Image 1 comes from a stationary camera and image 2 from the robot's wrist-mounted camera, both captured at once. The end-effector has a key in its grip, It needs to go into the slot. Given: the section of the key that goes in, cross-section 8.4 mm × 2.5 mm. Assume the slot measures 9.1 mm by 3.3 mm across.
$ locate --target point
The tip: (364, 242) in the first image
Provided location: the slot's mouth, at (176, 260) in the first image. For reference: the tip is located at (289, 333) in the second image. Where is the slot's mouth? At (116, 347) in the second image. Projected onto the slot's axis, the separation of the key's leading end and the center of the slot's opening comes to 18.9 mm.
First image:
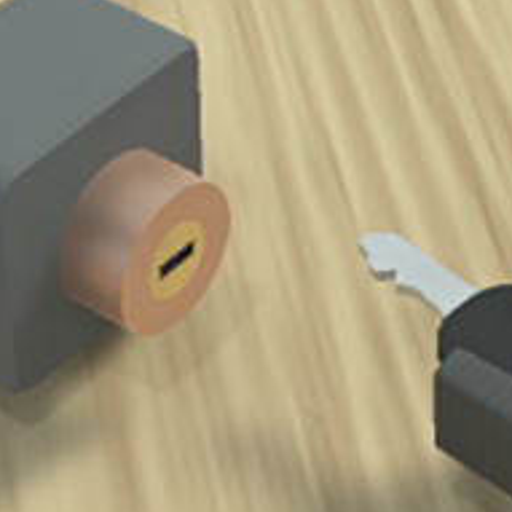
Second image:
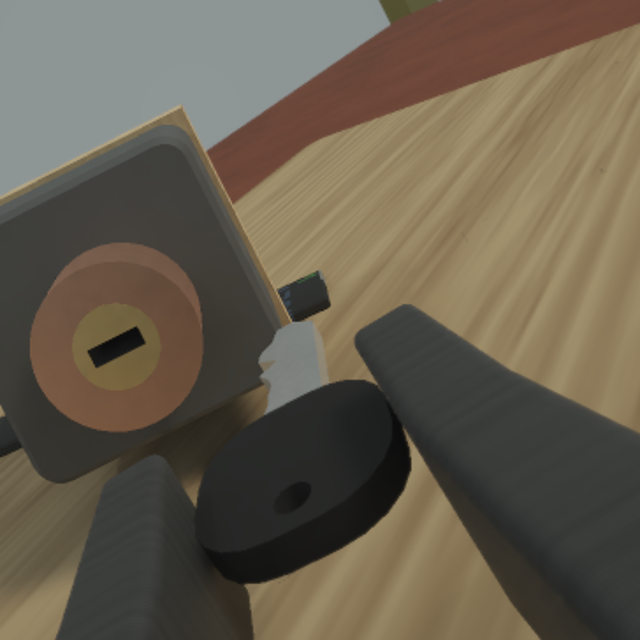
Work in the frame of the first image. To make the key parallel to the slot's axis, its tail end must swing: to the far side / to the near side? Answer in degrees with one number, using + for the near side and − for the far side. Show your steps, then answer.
If it were straight, the key would be seen about 63° from end-on
It's seen about 60° from end-on
Its tail end leans 63 - 60 = 3° to the near side, so its tip points to the far side
Answer: -3
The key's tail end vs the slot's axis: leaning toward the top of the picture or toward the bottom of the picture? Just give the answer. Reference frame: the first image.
down
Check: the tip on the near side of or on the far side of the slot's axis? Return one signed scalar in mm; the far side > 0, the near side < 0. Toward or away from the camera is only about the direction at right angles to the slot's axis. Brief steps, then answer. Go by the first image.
The first image: tip at (364, 242), slot at (176, 260)
The second image: tip at (289, 333), slot at (116, 347)
Let g be the gap along the axis, d the offset away from the first image's camera, and s the offset downward in the first image
s ≈ -17.2 mm
In the first image it looks 26.5 mm out along the axis: 0.87 g + 0.5 d + 0.01 s = 26.5
In the second image it looks 23.0 mm across the axis (right is positive): 0.99 d - 0.15 s = 23.0
Solving: g = 18.8 mm, d = 20.6 mm
Answer: 20.6
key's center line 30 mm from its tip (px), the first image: (495, 334)
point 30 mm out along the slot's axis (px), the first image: (319, 336)
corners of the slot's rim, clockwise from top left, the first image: (158, 266), (194, 238), (194, 253), (159, 281)
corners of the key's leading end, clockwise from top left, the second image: (277, 330), (292, 322), (301, 337), (286, 345)
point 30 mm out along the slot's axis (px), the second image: (97, 428)
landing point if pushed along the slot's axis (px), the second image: (274, 296)
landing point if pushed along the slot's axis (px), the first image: (276, 197)
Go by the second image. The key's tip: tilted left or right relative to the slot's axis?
right
